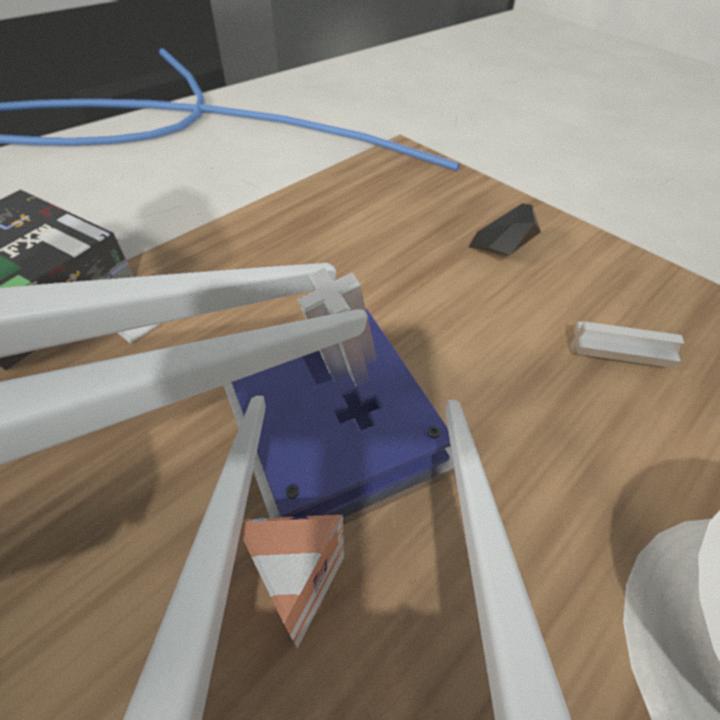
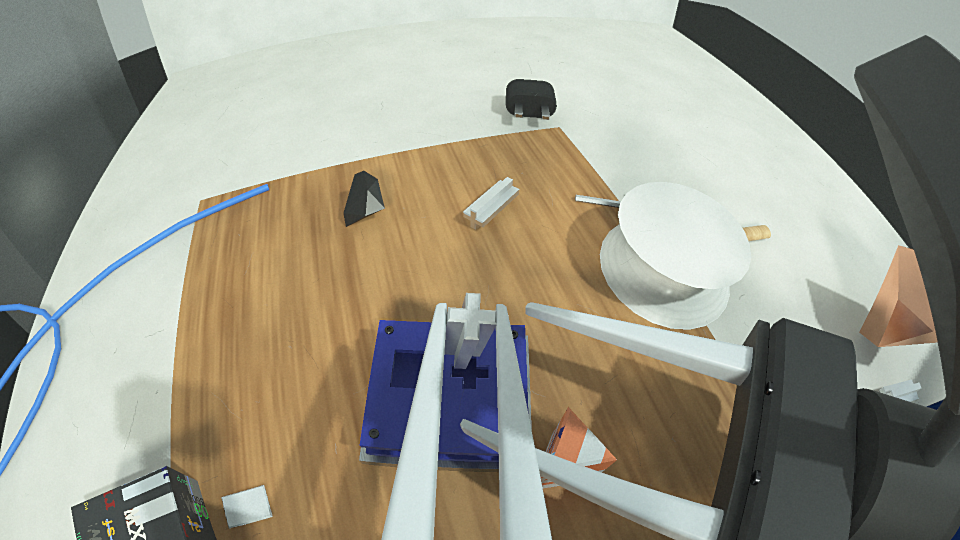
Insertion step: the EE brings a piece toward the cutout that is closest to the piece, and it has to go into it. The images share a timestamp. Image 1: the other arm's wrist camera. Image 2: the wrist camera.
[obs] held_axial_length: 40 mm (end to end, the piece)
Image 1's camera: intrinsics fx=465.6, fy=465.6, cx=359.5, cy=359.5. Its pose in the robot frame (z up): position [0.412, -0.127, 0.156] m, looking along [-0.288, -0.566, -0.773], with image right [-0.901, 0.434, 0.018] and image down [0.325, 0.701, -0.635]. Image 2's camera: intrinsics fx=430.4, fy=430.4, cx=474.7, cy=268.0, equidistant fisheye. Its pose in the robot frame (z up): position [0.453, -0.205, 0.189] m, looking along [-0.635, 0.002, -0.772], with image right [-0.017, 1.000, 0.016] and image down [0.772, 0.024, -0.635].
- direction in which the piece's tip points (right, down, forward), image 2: [-0.12, 0.44, 0.89]
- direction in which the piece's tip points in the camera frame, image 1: [0.13, 0.46, 0.88]
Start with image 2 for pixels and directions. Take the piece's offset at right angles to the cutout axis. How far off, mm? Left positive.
4 mm
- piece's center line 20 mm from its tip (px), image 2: [465, 335]
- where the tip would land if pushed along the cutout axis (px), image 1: [352, 400]
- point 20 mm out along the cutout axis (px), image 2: [470, 349]
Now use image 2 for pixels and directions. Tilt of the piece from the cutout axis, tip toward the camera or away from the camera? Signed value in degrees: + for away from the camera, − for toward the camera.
13
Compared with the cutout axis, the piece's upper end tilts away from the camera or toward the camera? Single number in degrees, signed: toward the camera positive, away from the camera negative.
13
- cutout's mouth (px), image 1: [358, 409]
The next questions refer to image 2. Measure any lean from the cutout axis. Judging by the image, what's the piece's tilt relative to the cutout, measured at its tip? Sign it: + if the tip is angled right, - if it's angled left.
-6°
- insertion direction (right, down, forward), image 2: [-0.02, 0.63, 0.77]
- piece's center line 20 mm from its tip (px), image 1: [342, 333]
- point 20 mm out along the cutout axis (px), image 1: [359, 373]
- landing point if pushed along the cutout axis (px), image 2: [460, 371]
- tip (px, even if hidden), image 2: [460, 350]
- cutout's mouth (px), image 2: [470, 371]
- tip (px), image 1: [352, 365]
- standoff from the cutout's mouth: 20 mm
